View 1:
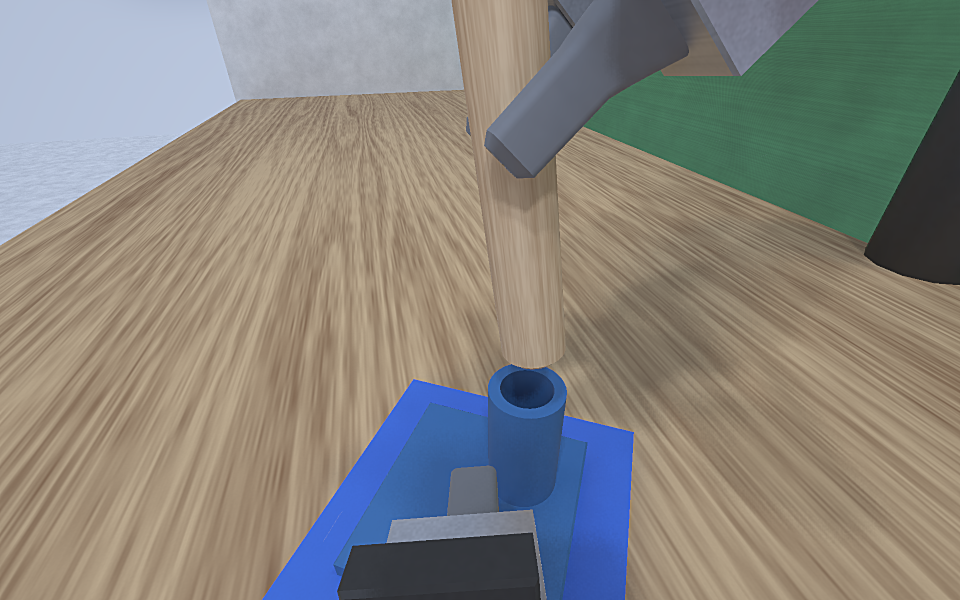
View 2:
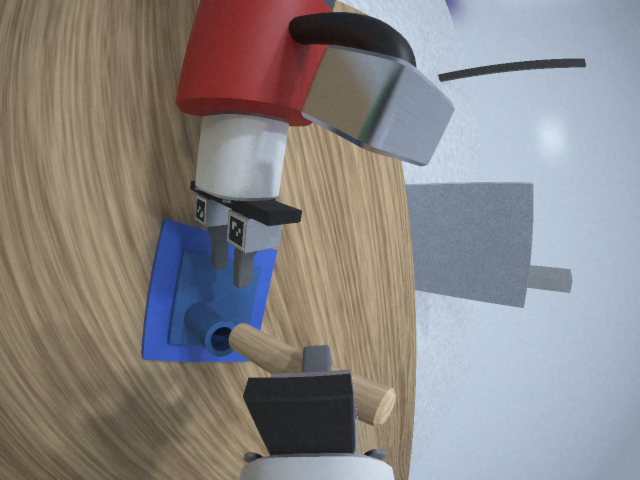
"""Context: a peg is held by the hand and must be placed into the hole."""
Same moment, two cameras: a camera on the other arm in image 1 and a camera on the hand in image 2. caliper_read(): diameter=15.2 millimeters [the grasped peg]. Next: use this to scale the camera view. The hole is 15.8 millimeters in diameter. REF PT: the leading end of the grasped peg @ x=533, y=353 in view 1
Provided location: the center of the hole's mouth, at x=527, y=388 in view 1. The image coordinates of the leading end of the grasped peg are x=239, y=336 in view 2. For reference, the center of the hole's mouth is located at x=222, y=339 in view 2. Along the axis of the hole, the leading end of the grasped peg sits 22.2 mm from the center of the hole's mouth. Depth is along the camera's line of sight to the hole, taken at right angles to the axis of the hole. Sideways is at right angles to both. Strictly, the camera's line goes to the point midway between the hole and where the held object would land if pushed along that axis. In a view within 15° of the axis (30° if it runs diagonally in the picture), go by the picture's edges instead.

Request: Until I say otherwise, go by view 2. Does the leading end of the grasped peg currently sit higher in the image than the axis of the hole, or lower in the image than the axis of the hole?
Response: higher

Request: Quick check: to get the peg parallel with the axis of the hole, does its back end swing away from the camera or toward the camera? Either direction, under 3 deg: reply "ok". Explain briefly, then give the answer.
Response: If it were straight, the peg would be seen about 36° from end-on
It's seen about 43° from end-on
Its back end leans 43 - 36 = 7° away from the camera, so its tip points toward the camera
Answer: toward

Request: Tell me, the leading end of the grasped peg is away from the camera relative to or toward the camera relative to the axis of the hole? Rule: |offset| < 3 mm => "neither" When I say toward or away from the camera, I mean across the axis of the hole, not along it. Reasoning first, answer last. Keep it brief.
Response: View 2: tip at x=239, y=336, hole at x=222, y=339
View 1: tip at x=533, y=353, hole at x=527, y=388
Let g be the gap along the axis, d the offset away from view 2's camera, and s the offset downward in view 2
s ≈ -7.2 mm
In view 2 it looks 5.1 mm out along the axis: 0.56 g + 0.83 d + 0.03 s = 5.1
In view 1 it looks 1.1 mm across the axis (right is positive): -0.72 d + 0.69 s = 1.1
Solving: g = 22.0 mm, d = -8.4 mm
Answer: toward
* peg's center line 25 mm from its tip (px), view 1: x=524, y=259
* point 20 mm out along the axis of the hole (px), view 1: x=530, y=333
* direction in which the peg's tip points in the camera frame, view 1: [0.14, 0.86, 0.49]
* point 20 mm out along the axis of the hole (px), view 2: x=239, y=353
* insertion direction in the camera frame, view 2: [-0.71, -0.07, 0.71]
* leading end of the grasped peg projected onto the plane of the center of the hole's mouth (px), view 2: x=220, y=322
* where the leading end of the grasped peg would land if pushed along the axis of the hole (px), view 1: x=529, y=417
